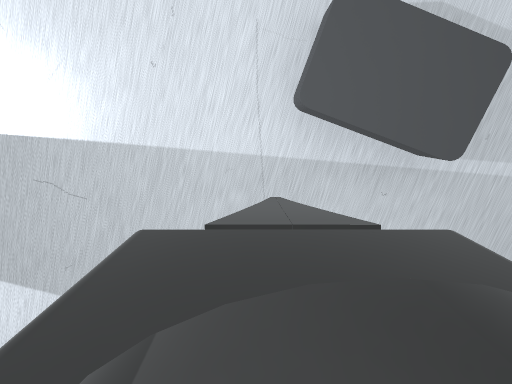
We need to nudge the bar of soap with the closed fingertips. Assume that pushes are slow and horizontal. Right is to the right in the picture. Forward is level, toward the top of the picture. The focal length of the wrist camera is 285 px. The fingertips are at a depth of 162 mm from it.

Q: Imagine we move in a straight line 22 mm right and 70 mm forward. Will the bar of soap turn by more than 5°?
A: Yes.

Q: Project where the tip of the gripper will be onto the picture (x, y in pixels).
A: (319, 80)

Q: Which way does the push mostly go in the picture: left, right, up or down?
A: up

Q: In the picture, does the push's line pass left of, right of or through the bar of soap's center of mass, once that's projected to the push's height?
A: Left of it
